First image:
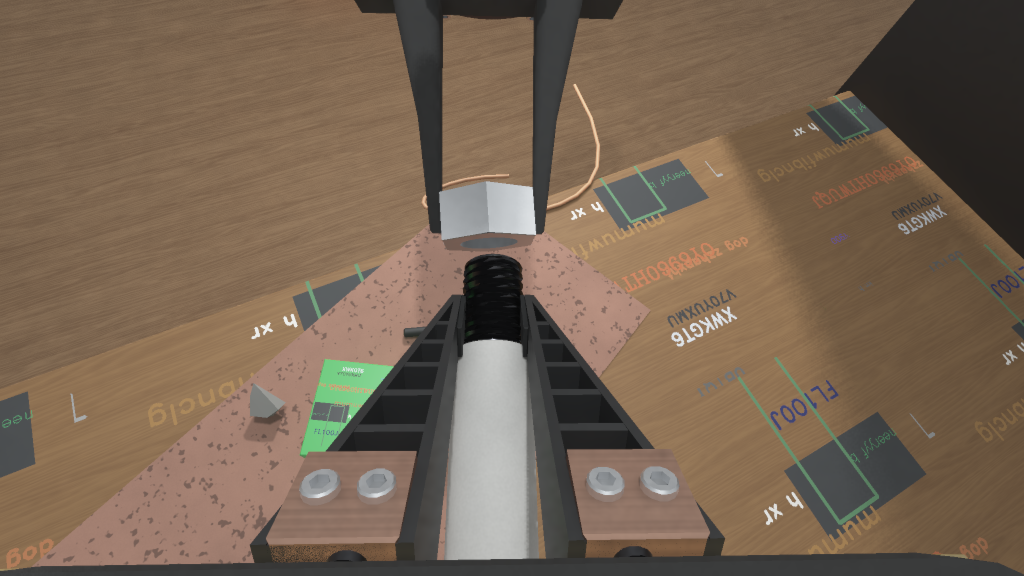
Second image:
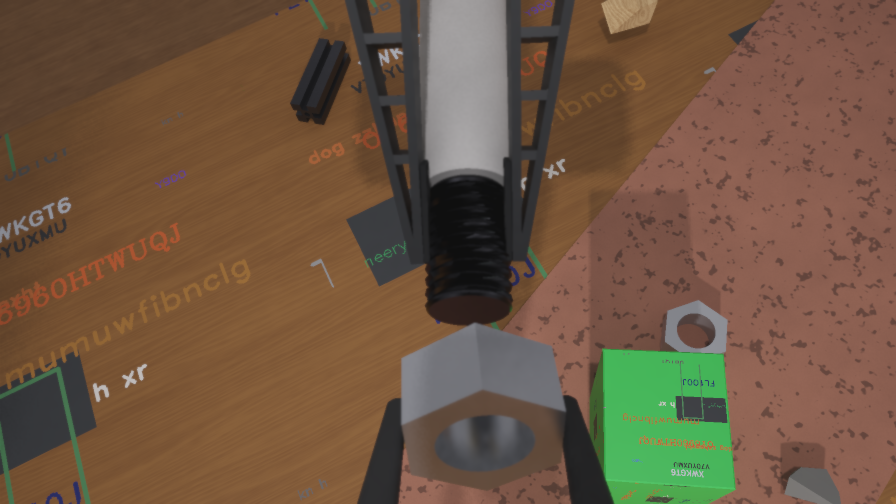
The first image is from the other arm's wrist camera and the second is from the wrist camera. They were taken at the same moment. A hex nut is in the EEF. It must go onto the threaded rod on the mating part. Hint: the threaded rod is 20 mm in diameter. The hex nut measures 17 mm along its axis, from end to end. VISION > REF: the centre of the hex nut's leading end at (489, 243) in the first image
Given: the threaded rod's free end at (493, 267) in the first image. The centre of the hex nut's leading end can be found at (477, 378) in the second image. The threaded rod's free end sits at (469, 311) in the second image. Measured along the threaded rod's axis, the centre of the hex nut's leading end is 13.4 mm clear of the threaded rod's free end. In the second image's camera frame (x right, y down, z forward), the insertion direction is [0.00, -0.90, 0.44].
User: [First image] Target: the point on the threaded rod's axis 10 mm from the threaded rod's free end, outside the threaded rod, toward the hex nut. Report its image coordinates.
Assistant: (493, 242)

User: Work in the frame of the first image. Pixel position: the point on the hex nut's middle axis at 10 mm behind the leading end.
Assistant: (487, 215)

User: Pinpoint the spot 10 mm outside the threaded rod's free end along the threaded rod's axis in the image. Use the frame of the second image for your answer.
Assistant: (470, 354)

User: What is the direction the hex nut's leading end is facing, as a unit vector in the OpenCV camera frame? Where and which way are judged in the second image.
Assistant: [-0.05, -0.67, 0.74]

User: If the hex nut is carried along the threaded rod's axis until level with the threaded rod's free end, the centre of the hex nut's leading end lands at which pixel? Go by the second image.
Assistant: (476, 321)

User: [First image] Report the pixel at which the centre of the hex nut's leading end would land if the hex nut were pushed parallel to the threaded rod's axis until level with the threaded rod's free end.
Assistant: (488, 276)

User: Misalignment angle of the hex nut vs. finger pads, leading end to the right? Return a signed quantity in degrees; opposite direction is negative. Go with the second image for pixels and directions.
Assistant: -4

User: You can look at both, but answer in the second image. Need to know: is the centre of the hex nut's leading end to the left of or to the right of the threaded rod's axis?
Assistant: right

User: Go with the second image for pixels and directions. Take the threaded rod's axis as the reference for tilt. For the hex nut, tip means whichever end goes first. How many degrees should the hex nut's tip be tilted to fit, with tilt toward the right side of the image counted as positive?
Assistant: 4°

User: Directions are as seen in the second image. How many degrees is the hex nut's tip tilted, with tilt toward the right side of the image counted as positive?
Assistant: -4°

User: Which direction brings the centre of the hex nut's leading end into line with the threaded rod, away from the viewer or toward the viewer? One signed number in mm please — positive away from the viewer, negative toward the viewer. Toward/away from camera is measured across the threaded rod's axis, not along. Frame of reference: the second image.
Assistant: -6

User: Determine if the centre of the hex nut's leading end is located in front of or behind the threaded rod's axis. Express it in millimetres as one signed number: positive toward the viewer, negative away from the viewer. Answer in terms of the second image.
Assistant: -6

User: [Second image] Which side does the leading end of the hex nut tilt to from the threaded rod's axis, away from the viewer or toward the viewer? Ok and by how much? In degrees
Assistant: away, 22°

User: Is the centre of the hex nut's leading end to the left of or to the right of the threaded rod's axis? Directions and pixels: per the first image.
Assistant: left

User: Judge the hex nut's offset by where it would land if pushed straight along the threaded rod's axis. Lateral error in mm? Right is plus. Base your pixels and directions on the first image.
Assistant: -1 mm
